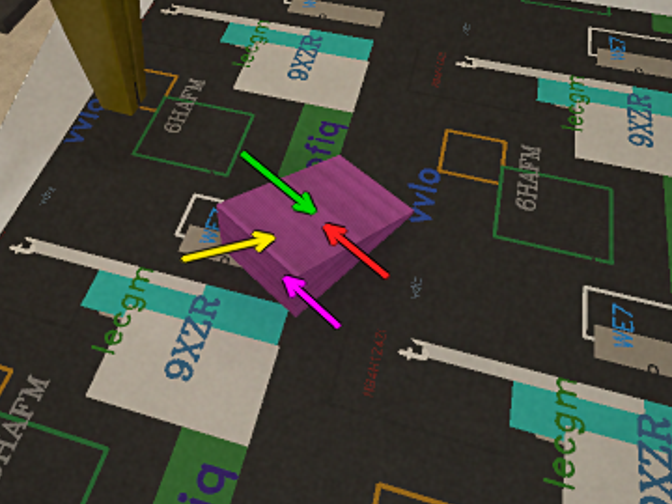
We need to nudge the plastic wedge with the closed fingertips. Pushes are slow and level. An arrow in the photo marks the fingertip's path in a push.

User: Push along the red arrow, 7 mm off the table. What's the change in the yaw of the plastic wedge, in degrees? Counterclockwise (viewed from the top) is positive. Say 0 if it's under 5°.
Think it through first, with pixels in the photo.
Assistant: The push goes from (385, 275) to (327, 227).
In the photo, it goes mostly left.
The center of mass is at (302, 230). Projected to the push's height, it's at (302, 237).
The push's line passes above the center of mass.
Pushing left, above the center of mass, turns it counterclockwise.
Answer: 29
